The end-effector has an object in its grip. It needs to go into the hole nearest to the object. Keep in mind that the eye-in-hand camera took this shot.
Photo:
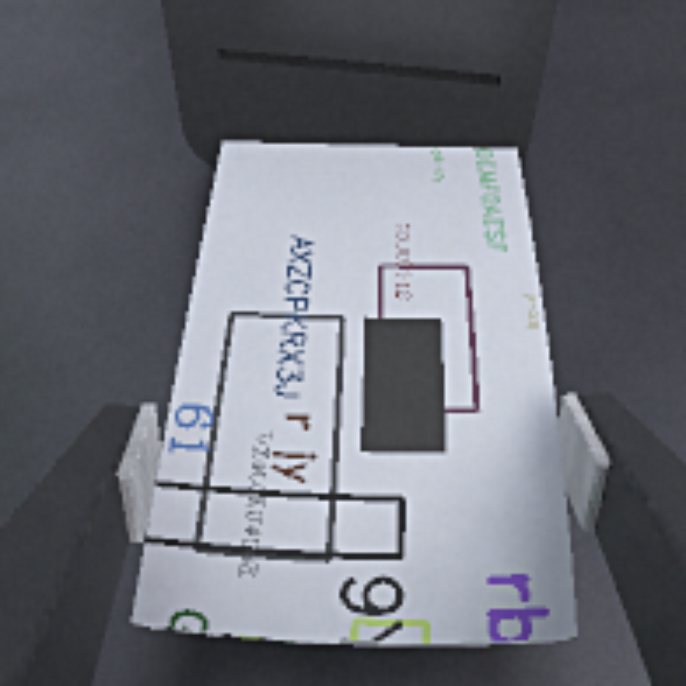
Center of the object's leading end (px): (370, 146)
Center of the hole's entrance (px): (356, 66)
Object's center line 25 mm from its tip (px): (368, 254)
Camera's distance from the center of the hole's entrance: 15.3 cm
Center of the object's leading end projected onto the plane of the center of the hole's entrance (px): (380, 89)
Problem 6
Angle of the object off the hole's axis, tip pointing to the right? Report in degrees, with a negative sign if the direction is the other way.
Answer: -7
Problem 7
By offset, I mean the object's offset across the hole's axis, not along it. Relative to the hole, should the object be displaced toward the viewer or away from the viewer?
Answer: Toward the viewer
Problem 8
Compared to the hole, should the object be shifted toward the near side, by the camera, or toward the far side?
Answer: Toward the near side, 4.5 mm.
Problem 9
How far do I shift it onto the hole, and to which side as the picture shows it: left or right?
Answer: 5.3 mm to the left
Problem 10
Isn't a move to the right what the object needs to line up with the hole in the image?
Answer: No
